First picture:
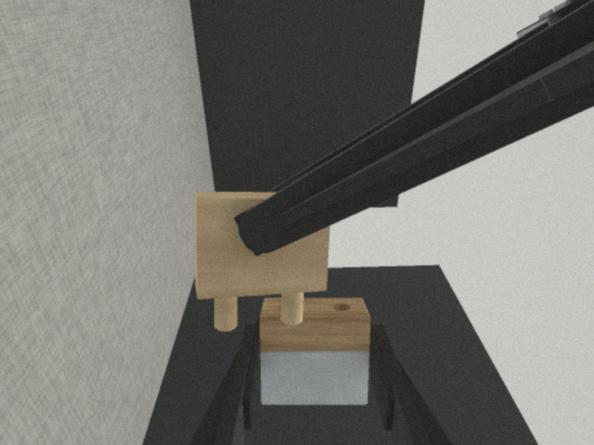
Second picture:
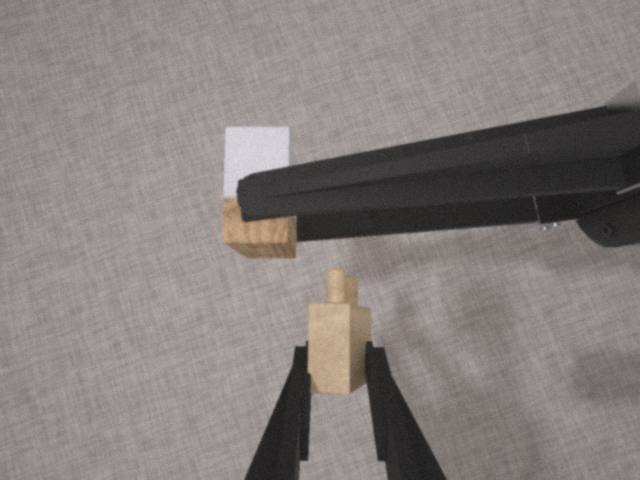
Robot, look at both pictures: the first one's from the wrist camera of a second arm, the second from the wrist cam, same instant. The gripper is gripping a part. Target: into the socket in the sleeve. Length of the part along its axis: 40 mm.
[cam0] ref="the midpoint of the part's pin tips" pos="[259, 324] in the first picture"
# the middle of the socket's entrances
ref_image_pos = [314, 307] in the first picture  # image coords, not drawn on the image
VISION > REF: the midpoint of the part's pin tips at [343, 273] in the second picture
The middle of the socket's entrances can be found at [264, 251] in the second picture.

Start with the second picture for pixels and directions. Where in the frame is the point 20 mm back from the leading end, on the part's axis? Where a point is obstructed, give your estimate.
[343, 327]
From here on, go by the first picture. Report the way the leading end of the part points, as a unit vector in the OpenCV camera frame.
[-0.04, 0.98, 0.20]
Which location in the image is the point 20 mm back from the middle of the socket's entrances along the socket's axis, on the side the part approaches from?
[314, 256]
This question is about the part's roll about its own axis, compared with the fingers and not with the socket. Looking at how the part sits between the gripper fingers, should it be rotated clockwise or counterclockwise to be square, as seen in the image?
Clockwise
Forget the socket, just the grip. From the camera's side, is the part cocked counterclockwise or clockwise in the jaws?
counterclockwise
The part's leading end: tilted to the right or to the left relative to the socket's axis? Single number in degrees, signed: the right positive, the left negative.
-2
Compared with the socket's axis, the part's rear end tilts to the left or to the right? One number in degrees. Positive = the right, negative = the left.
+2
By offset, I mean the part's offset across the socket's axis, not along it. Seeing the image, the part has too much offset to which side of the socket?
The left
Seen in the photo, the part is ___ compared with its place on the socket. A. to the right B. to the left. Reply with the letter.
B
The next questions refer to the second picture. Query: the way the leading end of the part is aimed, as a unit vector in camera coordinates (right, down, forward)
[0.01, -0.98, 0.18]
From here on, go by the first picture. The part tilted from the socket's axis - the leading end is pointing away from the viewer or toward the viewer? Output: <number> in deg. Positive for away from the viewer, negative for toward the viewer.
0
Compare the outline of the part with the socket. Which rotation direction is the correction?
Clockwise
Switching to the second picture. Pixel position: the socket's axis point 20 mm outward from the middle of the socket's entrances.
[262, 312]
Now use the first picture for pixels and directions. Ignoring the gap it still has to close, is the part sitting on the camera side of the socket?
Yes
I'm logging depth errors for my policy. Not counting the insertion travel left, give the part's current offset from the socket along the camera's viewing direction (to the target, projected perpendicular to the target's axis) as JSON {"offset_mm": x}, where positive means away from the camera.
{"offset_mm": -26.6}
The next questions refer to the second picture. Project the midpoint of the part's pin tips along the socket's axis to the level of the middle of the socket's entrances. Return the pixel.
[342, 258]
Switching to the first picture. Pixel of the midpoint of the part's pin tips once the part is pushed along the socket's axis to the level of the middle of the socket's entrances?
[259, 341]
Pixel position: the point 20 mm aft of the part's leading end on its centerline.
[260, 262]
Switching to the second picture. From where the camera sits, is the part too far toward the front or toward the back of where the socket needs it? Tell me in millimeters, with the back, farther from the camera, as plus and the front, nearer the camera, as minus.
+16.9 mm
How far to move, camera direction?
16.9 mm toward the camera.
